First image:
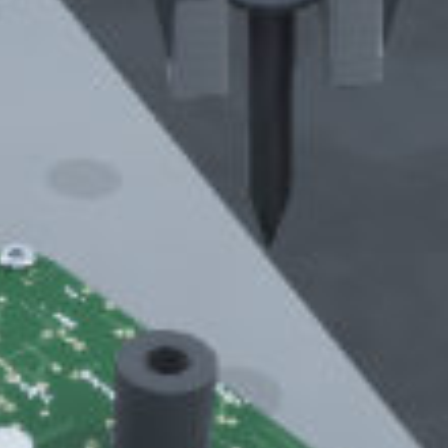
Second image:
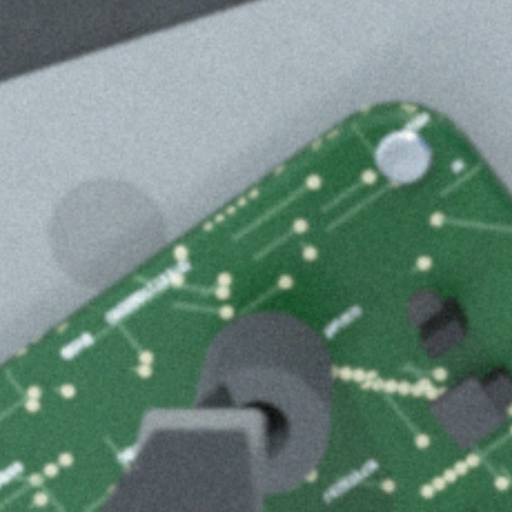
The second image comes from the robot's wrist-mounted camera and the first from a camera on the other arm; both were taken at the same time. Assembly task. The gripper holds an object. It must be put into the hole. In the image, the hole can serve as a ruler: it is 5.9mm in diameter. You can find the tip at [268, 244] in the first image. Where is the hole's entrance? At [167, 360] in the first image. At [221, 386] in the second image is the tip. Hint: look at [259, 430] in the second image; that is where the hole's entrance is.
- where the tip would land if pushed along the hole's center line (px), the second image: [236, 313]

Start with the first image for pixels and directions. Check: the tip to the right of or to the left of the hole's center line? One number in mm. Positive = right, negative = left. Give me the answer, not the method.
11

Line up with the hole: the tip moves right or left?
left
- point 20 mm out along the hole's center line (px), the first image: [178, 230]

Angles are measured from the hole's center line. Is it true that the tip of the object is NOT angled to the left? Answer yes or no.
yes

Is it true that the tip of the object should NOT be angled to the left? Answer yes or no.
no
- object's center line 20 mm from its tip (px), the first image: [270, 104]
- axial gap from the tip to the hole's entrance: 17 mm

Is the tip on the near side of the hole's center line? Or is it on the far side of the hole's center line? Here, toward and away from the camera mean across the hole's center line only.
far side
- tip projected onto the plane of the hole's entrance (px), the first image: [256, 351]

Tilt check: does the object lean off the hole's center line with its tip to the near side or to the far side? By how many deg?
1° to the far side

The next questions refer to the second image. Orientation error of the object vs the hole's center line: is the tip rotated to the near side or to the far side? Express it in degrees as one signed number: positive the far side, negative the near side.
-5
